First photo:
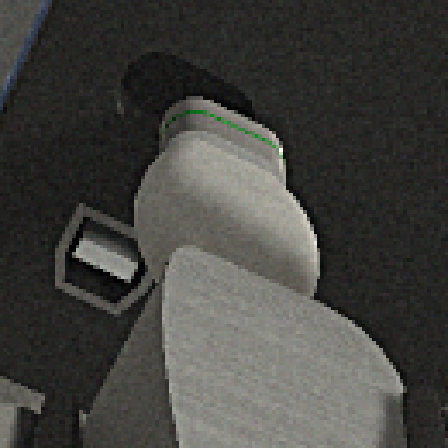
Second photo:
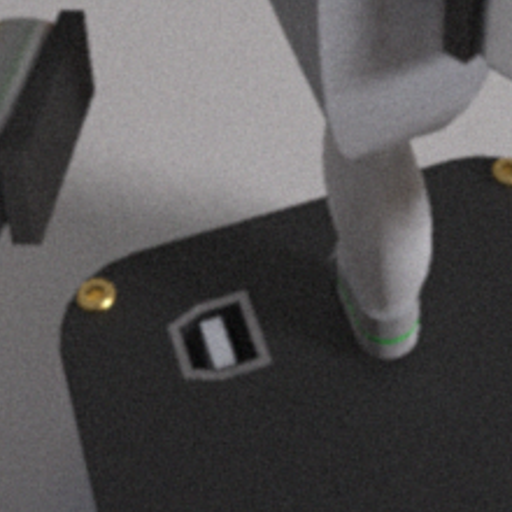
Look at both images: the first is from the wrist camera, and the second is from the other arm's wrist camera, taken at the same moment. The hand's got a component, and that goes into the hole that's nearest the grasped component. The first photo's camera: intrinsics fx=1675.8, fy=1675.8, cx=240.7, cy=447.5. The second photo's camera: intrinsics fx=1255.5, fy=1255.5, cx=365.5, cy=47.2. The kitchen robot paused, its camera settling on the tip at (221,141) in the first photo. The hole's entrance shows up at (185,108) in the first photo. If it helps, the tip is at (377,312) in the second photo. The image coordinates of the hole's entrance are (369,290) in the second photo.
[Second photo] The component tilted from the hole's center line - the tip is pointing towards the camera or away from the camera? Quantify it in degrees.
3.4 deg away
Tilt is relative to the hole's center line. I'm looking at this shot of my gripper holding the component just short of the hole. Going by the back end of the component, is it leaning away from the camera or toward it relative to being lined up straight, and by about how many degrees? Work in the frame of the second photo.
Toward the camera, 3.4°
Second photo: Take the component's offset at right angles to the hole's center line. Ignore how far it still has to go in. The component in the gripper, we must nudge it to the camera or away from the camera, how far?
Away from the camera, 4.3 mm.
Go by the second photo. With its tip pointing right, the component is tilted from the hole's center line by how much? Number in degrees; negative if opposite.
1.0
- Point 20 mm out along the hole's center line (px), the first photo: (180,179)
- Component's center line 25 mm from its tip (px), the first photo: (228,253)
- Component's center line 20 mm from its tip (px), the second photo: (375,210)
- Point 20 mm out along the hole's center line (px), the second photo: (370,180)
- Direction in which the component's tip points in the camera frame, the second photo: [0.02, 0.68, 0.74]
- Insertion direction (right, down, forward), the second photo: [0.00, 0.72, 0.70]
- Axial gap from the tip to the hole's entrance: 1.9 mm
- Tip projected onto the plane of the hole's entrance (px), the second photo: (377,322)
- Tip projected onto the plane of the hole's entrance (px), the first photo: (221,134)
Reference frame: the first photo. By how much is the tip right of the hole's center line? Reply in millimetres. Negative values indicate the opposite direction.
3.7
